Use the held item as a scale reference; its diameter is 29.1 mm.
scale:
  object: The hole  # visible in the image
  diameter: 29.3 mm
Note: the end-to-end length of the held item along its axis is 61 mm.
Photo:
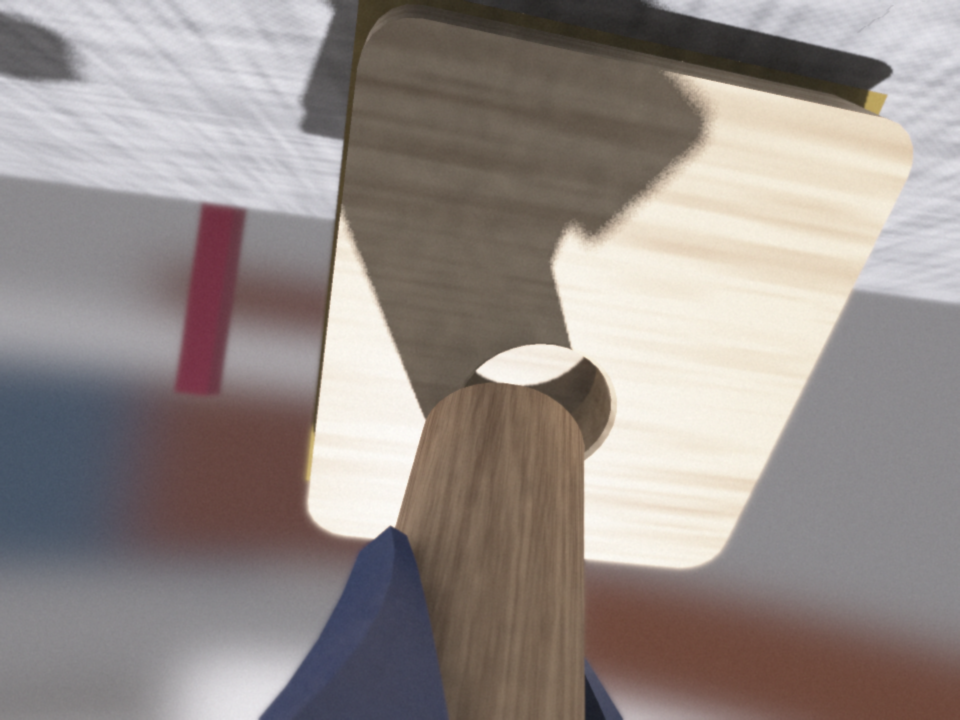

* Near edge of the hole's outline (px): x=524, y=348
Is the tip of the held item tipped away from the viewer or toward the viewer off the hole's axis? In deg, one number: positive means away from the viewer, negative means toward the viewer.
-1
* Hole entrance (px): x=535, y=414
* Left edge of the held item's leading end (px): x=423, y=453
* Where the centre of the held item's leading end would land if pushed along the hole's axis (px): x=497, y=418
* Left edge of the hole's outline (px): x=459, y=428
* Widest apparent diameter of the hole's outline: 155 px
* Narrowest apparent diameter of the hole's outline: 125 px
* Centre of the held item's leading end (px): x=502, y=449
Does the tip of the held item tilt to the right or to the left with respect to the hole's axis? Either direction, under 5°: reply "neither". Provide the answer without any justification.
Right
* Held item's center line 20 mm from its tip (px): x=490, y=533
